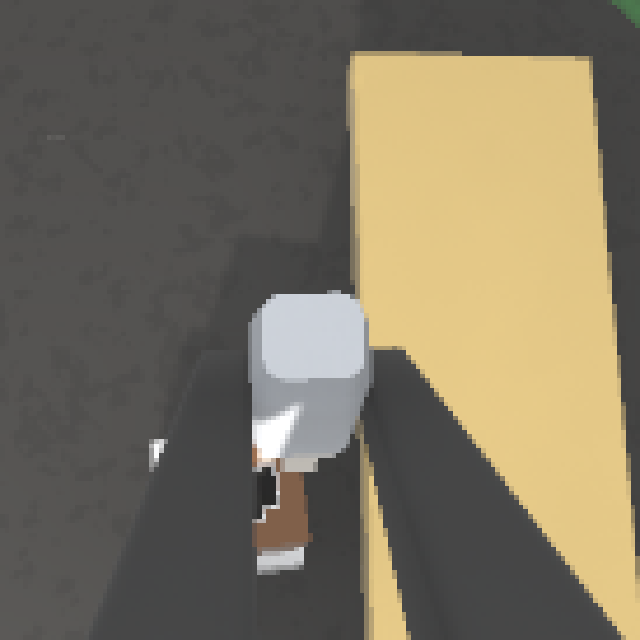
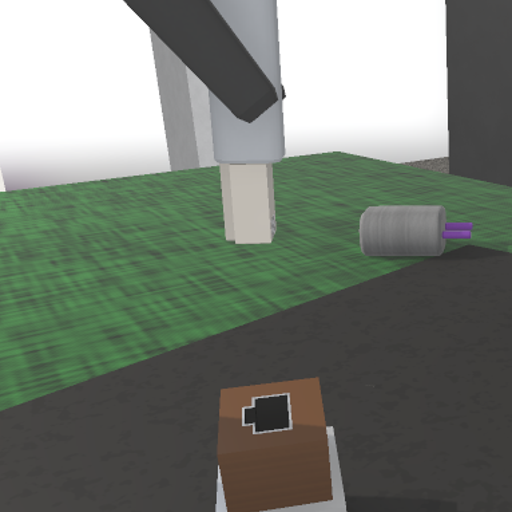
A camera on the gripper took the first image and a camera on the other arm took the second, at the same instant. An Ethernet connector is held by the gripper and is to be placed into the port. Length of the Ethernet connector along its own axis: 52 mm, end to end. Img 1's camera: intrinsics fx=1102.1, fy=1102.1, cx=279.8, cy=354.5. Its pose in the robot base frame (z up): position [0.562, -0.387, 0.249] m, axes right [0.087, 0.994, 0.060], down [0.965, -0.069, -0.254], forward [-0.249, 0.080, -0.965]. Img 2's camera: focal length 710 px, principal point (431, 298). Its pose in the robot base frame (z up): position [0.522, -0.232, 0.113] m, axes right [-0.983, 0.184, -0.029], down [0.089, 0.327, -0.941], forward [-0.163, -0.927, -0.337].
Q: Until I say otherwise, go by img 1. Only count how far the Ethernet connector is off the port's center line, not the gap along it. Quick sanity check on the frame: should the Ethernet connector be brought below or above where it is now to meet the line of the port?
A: Below

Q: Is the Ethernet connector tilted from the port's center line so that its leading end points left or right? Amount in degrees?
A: Right, 11.2°

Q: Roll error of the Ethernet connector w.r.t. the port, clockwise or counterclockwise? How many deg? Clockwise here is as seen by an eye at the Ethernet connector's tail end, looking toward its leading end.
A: Clockwise, 5.6°

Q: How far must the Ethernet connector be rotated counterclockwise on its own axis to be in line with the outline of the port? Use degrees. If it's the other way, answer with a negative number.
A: 5.6

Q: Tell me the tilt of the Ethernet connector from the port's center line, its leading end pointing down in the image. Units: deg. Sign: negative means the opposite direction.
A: 1.0

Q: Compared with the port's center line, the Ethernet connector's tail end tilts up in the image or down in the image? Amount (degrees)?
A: Up, 1.0°
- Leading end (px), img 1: (296, 437)
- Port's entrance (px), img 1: (244, 489)
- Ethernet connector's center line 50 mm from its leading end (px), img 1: (312, 341)
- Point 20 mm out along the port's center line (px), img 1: (265, 471)
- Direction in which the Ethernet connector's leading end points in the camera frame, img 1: [-0.02, 0.29, 0.96]
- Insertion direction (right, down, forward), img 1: [-0.21, 0.27, 0.94]
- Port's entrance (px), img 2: (271, 412)
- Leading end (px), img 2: (256, 237)
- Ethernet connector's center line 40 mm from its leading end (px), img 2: (241, 17)
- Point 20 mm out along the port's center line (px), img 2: (262, 336)
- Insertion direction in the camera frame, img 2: [-0.01, 0.88, 0.48]
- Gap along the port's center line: 42.9 mm
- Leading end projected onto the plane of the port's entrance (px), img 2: (278, 413)
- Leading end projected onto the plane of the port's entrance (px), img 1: (245, 481)
